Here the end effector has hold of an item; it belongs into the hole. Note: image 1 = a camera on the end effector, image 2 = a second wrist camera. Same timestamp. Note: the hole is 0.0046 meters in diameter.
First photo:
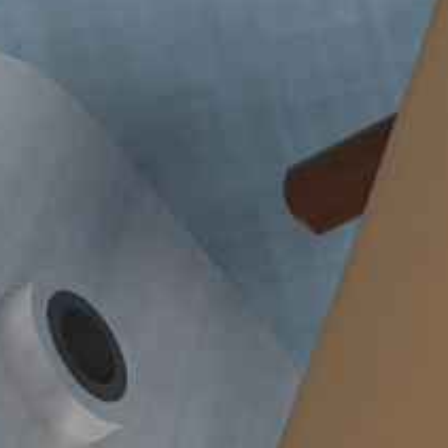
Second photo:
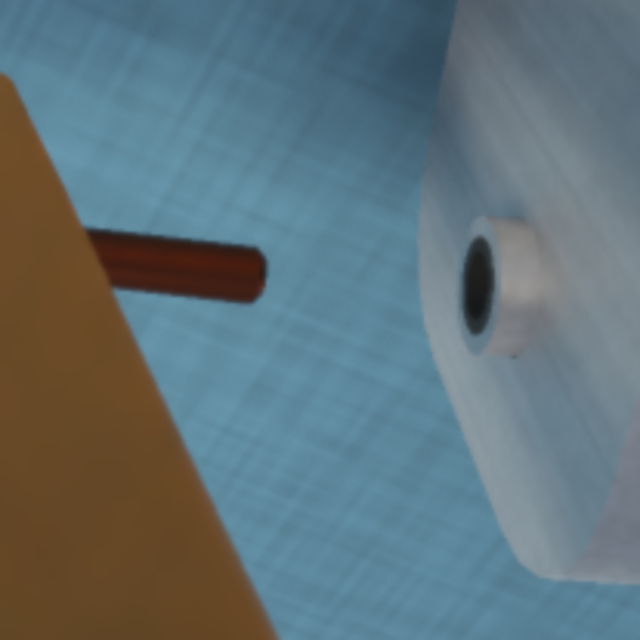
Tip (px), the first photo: [296, 205]
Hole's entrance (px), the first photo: [87, 346]
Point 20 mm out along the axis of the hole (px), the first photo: [398, 160]
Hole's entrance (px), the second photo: [477, 285]
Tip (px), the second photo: [262, 276]
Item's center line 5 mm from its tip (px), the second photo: [187, 268]
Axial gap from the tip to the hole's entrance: 13.9 mm
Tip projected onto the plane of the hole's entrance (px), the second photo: [474, 288]
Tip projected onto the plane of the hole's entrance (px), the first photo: [82, 334]

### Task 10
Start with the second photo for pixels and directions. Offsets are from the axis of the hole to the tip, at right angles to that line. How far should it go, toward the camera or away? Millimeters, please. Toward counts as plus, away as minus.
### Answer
+0.7 mm

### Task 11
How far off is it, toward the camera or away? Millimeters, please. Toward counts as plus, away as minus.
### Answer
-0.7 mm

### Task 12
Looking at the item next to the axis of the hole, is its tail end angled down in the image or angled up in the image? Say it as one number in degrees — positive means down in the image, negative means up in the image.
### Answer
-3

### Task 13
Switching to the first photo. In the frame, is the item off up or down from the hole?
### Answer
up

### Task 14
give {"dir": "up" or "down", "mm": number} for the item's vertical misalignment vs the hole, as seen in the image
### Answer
{"dir": "up", "mm": 0.7}
